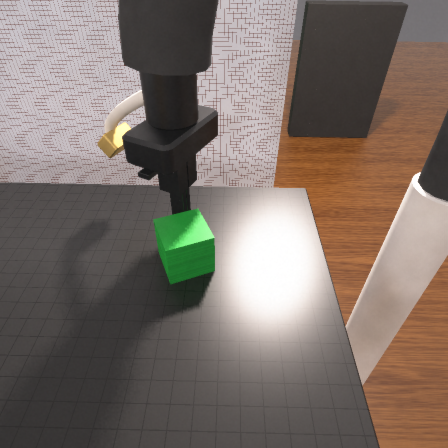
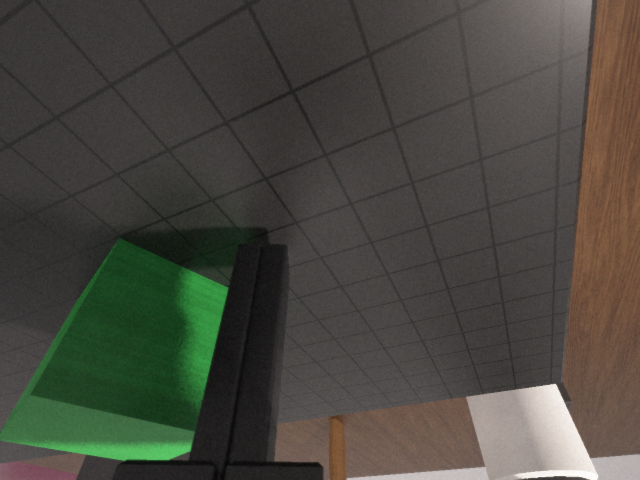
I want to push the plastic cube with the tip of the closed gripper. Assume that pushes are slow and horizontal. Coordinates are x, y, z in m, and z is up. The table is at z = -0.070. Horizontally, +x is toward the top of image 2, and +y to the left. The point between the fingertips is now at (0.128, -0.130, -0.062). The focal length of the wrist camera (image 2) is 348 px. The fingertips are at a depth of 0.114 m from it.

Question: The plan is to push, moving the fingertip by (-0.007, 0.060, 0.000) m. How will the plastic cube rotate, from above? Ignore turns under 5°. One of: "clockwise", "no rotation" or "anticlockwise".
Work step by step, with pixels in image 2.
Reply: The push goes from (265, 262) to (92, 275).
In image 2, it goes mostly left.
The center of mass is at (138, 359). Projected to the push's height, it's at (154, 316).
The push's line passes above the center of mass.
Pushing left, above the center of mass, turns it counterclockwise.
Answer: anticlockwise

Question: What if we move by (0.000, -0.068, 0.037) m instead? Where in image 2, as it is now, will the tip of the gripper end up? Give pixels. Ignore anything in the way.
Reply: (517, 378)

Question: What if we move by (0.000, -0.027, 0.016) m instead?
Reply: (350, 303)
